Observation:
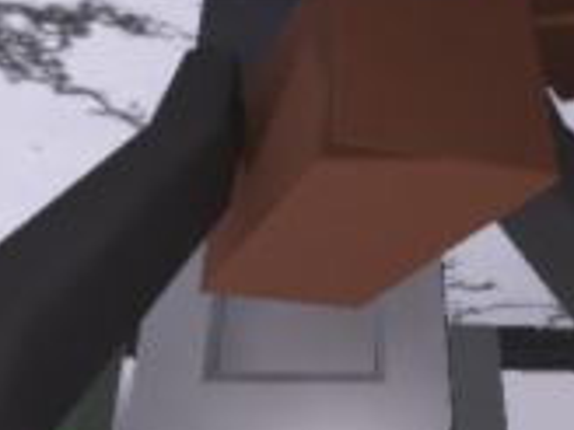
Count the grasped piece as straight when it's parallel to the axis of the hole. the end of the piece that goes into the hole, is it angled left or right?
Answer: left
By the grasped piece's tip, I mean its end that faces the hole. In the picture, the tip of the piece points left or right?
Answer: left
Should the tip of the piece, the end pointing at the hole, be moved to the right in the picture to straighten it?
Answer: Yes
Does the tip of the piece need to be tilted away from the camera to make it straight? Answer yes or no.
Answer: no
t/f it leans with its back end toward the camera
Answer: true
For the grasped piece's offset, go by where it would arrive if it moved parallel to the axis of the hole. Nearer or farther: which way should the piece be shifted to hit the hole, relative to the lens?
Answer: Nearer
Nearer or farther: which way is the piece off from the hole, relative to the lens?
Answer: Farther
